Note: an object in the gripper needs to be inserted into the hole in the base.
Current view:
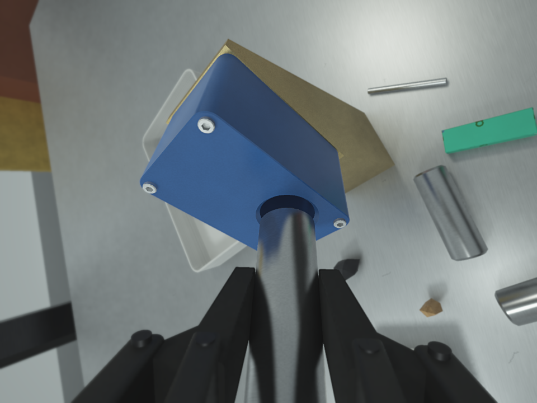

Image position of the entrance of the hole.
[287, 216]
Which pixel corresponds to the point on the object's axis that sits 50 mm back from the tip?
[285, 329]
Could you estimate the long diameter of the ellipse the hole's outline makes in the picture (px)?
55 px
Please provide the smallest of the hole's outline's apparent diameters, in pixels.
35 px
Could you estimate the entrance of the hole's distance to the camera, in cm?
14.3 cm
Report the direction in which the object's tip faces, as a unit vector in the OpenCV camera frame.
[0.05, -0.74, 0.67]
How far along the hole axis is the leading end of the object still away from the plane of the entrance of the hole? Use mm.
4.3 mm
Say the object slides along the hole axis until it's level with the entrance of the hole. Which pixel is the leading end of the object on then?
[287, 215]
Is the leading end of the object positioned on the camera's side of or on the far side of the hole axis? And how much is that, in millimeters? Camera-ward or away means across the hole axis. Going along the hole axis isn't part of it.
camera's side, 0.5 mm
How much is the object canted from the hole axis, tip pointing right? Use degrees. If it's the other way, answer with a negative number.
0
